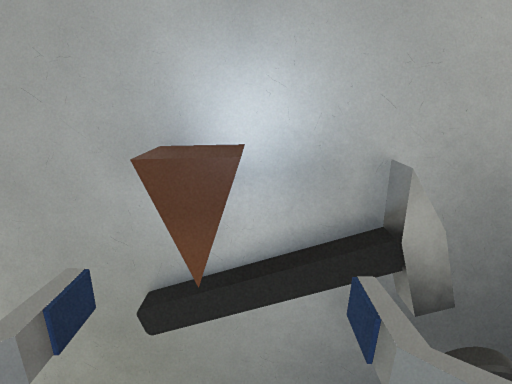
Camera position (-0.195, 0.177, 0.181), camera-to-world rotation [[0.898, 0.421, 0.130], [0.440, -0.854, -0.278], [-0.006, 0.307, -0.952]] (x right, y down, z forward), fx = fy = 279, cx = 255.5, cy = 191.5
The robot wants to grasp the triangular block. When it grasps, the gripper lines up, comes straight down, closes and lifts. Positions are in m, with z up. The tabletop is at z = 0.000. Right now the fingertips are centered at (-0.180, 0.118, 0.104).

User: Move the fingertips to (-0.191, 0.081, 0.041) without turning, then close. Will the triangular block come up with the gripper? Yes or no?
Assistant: Yes

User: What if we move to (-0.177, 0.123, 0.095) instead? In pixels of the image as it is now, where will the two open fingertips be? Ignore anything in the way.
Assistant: (119, 264) and (354, 271)
